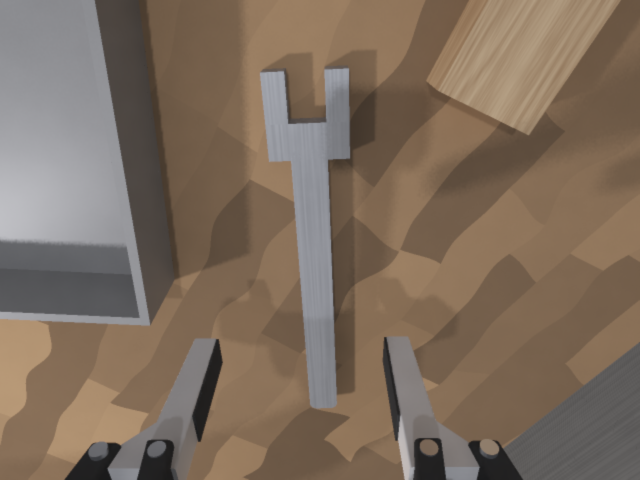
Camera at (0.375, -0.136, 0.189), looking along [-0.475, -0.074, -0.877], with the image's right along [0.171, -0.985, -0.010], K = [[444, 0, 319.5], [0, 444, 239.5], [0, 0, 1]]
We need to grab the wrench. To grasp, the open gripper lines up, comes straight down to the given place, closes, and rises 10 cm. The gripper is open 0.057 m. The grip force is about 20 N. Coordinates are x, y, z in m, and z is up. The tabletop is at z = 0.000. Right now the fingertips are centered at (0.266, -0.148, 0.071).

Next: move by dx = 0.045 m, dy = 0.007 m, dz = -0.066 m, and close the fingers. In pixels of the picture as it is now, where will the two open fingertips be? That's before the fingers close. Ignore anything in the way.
(244, 163) and (375, 161)

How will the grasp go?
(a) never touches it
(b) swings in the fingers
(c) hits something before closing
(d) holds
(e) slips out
d

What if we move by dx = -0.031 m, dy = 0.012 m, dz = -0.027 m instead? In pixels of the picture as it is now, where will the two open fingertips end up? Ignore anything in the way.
(201, 356) and (332, 354)

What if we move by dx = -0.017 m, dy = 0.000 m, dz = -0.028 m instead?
(231, 334) and (366, 333)

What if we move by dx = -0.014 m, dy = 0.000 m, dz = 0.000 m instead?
(218, 378) and (374, 377)

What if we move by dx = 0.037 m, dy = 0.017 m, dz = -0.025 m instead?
(194, 219) and (353, 216)

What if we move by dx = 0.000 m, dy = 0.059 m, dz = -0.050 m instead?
(110, 253) and (239, 251)

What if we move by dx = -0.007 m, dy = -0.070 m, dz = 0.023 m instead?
(419, 444) and (596, 443)

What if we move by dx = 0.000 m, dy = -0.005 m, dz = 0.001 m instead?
(234, 355) and (397, 353)

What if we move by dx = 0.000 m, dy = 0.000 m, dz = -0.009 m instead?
(225, 334) and (380, 332)
